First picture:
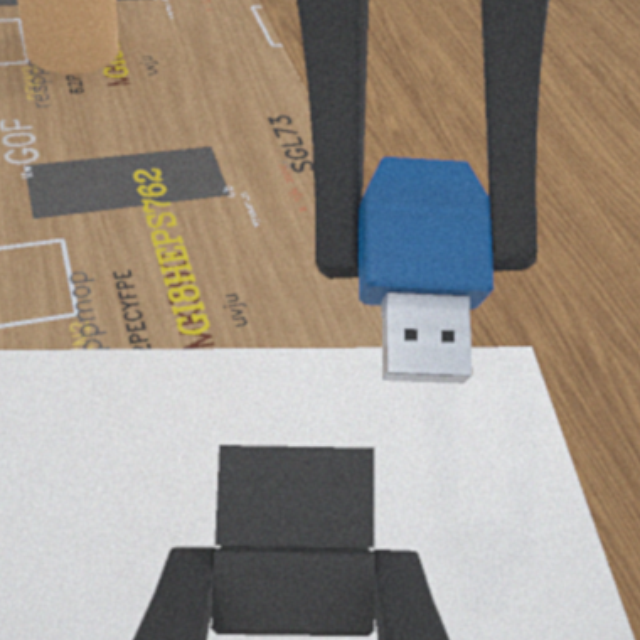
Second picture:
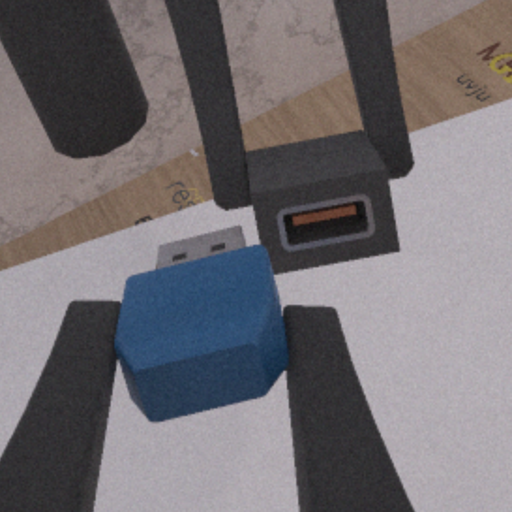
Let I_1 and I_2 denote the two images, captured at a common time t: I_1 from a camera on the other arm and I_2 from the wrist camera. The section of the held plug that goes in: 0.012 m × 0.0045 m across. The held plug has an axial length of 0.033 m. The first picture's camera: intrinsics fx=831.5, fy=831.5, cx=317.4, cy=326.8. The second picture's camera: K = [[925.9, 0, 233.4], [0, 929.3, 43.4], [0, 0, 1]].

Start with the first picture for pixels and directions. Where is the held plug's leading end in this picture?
[426, 379]
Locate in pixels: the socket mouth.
[296, 450]
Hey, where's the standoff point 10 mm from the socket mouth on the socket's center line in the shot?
[298, 380]
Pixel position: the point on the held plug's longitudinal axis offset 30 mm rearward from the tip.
[422, 186]
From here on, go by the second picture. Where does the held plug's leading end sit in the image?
[203, 248]
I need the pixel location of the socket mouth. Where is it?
[326, 222]
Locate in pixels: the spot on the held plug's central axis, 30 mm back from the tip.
[202, 368]
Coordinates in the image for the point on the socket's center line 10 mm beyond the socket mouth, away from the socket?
[334, 247]
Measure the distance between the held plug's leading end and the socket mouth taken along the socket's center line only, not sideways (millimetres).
10.0 mm
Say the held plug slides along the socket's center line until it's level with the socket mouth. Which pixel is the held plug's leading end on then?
[204, 223]
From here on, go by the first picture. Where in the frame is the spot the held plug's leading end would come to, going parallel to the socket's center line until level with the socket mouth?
[428, 450]
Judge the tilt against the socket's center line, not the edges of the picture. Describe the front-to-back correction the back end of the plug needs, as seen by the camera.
Leaning toward the camera
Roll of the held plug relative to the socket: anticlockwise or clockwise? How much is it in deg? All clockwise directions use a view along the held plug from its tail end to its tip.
Anticlockwise, 4°
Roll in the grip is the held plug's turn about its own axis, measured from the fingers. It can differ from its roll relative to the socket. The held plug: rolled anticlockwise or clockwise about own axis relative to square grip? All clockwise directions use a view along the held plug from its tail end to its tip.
Anticlockwise
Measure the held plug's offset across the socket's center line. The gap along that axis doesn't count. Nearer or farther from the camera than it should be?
nearer
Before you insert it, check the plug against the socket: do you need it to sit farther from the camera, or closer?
Farther
